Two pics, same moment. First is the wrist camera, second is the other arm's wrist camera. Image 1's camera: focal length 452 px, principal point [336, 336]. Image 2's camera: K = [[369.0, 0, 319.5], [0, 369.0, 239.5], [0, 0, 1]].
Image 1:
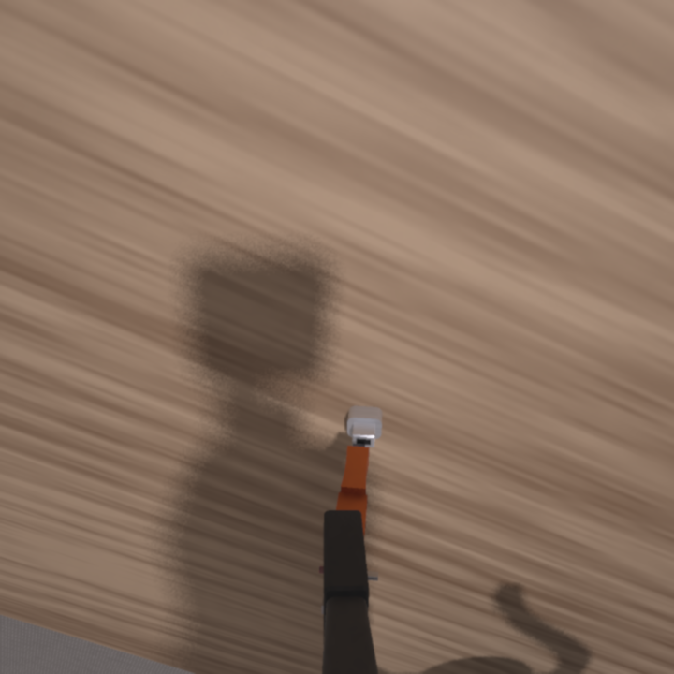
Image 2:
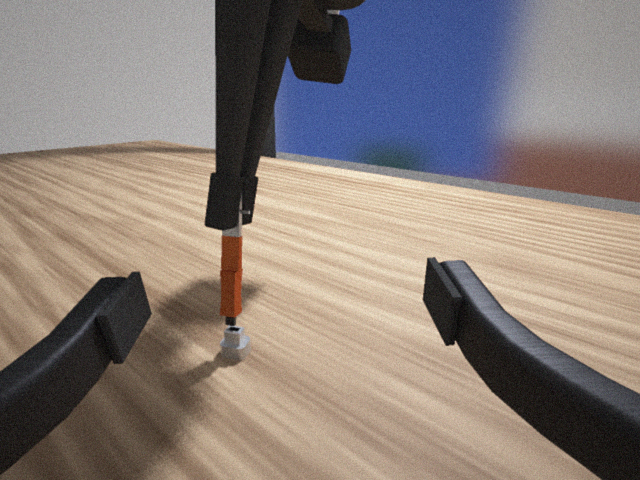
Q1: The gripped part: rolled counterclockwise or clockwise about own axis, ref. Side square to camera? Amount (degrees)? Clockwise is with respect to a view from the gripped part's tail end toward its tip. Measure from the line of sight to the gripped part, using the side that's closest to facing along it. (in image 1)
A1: 4° counterclockwise

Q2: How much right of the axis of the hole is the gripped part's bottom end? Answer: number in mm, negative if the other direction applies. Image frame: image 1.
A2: -1.2

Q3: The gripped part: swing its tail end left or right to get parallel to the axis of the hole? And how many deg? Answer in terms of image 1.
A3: 1° right

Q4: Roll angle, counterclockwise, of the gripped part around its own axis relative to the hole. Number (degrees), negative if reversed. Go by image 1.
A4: 0

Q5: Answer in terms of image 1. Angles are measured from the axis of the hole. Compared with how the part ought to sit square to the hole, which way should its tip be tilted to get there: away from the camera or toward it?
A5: Toward it

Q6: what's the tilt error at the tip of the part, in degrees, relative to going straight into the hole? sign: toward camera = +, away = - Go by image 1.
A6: -12°

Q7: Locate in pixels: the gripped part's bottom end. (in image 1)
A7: [359, 446]

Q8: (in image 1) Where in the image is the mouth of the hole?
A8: [363, 441]

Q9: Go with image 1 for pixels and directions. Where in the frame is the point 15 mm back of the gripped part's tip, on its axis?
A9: [355, 477]

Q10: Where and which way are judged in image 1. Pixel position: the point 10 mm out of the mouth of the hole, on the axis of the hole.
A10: [361, 467]

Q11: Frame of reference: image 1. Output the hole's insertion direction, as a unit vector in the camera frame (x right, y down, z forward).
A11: [0.11, -0.54, 0.83]

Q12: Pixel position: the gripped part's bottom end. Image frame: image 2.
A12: [230, 324]

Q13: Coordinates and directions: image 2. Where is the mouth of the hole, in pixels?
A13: [233, 329]

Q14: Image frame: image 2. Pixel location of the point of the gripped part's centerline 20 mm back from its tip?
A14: [231, 277]

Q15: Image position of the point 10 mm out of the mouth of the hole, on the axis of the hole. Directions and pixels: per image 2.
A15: [232, 307]

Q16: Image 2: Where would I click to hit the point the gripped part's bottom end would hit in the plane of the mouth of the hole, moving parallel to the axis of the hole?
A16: [231, 328]

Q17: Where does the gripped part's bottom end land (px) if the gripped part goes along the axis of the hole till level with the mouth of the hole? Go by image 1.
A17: [359, 441]

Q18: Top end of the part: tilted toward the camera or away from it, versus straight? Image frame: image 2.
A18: Away
